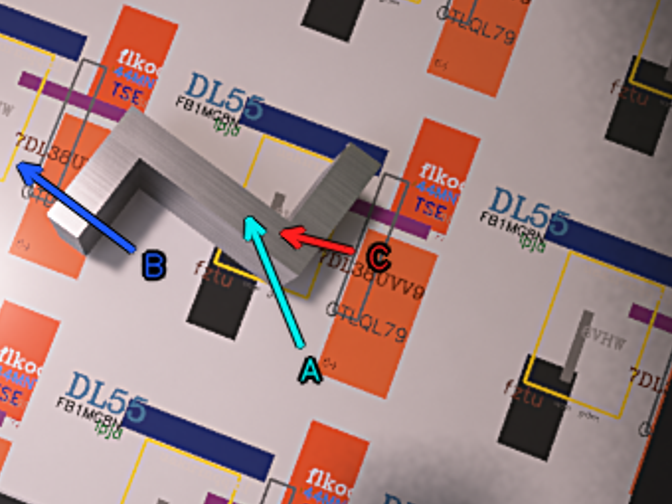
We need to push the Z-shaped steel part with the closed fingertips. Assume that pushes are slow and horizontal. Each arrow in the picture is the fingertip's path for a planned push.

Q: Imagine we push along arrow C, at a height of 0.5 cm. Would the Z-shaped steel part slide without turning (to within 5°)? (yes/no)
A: yes
